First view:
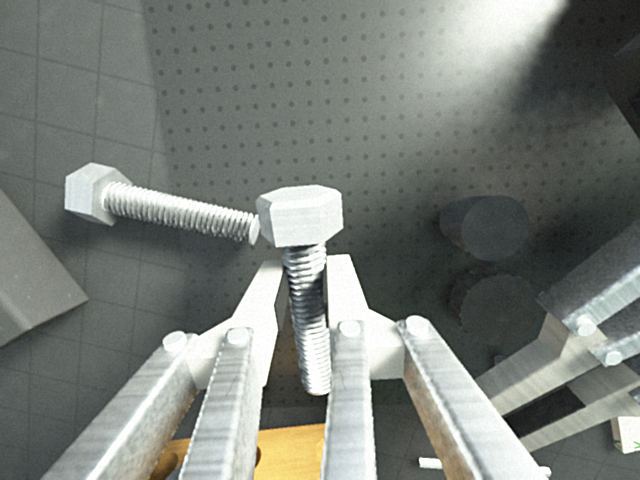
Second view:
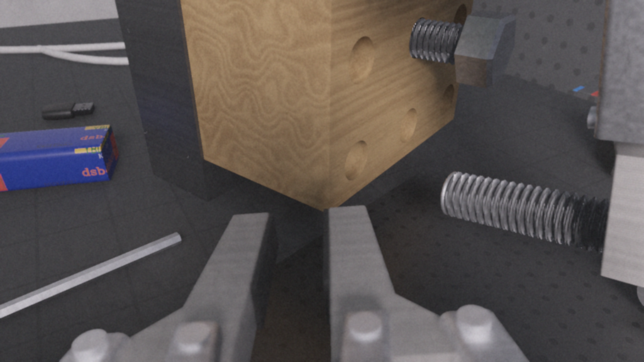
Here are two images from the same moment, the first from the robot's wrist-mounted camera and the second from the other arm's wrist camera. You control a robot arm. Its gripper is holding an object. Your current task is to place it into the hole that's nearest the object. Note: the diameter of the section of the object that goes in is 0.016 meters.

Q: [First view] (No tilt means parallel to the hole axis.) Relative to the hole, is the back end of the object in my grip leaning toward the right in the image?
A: Yes

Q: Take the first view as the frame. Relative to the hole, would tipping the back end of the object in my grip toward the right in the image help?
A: No

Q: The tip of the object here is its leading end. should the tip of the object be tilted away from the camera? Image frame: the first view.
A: no

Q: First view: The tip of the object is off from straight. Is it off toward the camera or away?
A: away

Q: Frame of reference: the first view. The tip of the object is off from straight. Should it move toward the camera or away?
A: toward
